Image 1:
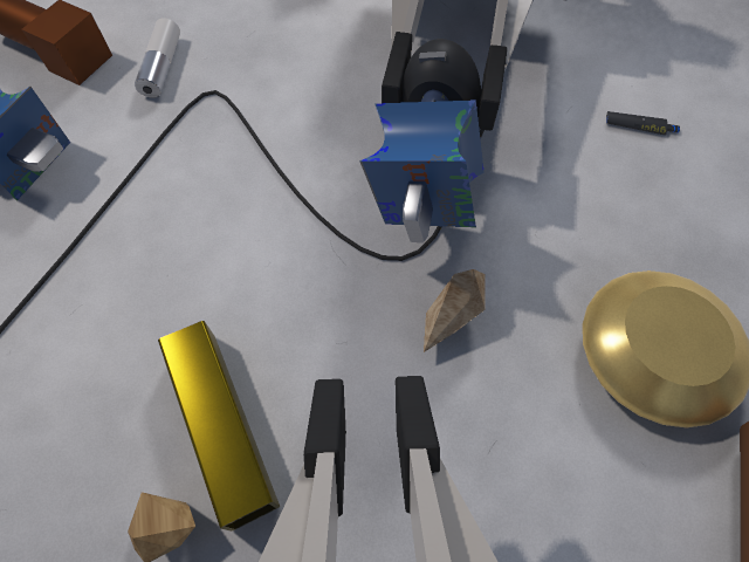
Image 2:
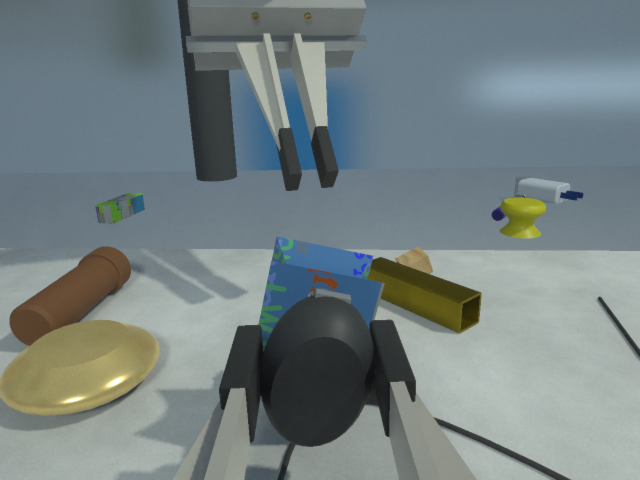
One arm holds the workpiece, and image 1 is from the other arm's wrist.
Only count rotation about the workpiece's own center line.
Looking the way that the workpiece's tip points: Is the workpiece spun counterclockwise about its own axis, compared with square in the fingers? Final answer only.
No
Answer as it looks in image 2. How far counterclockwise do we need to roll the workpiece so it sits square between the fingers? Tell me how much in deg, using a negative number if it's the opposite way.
14.0
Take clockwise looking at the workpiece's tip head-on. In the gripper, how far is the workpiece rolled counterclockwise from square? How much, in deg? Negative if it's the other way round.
14.0
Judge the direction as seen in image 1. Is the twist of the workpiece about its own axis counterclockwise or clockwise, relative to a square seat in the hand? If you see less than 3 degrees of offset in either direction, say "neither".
Counterclockwise
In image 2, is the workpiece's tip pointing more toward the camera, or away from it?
Away
